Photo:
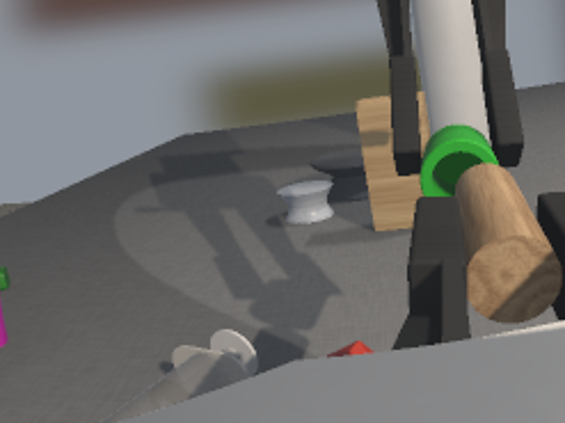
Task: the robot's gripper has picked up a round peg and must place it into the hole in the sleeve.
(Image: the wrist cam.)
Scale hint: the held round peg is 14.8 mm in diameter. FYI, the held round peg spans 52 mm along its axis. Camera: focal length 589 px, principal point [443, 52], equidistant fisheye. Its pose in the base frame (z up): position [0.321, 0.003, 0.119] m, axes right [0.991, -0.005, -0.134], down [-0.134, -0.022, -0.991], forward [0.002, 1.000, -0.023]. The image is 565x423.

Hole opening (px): [460, 180]
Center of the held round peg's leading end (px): [486, 194]
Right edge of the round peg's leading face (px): [517, 193]
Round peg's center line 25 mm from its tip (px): [496, 226]
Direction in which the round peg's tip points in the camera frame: [-0.01, -0.02, 1.00]
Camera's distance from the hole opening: 15.5 cm
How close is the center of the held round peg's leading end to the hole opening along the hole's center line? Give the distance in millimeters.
Unclear from nearly end-on: probably 5 to 21 mm. A look from the side would help.
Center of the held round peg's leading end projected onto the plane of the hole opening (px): [481, 178]
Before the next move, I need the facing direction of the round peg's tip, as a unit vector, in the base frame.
[-0.01, 1.00, 0.00]
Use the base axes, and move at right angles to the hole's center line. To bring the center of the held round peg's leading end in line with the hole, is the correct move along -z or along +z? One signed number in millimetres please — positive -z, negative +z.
-0.3
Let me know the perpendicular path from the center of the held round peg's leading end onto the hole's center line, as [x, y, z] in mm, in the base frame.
[-5.4, 0.0, 0.3]
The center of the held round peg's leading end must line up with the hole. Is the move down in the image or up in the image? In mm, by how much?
0.5 mm down
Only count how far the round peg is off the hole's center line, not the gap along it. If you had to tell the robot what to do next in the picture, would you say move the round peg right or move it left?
I'd say move it left.
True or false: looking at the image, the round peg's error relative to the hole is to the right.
True
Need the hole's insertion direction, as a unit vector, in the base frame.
[0.00, 1.00, 0.00]
